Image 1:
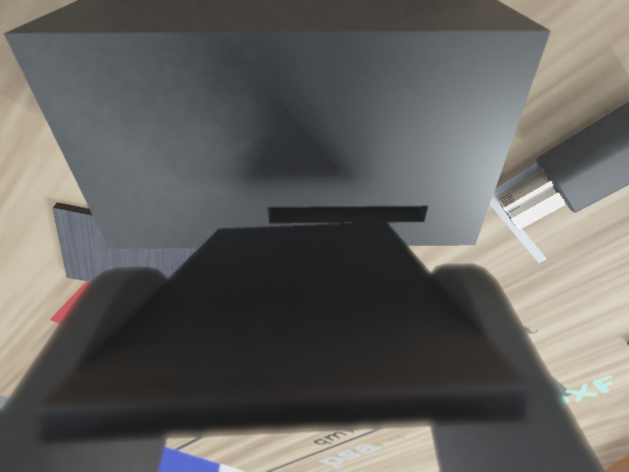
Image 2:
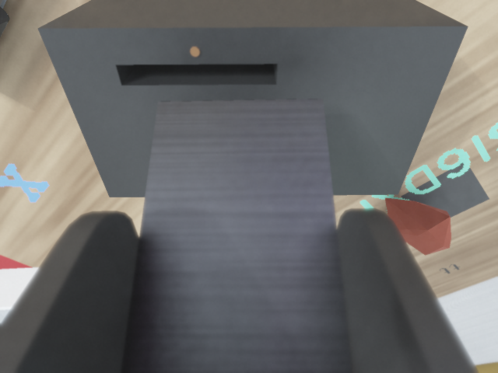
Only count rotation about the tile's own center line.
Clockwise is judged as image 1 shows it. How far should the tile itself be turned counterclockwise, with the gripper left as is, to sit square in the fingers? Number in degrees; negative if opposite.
-2

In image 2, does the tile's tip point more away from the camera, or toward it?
Away
